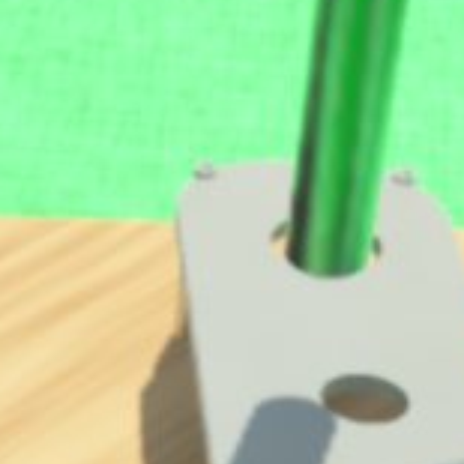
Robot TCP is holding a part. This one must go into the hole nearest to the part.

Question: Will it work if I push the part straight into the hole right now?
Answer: No. Shift the part 8.2 mm right and 1.8 mm to the near side. Then guide it straight in.
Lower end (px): (326, 261)
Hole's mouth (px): (364, 398)
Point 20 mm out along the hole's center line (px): (388, 271)
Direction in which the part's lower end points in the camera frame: [-0.01, 0.73, 0.69]
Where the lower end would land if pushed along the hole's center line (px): (306, 382)
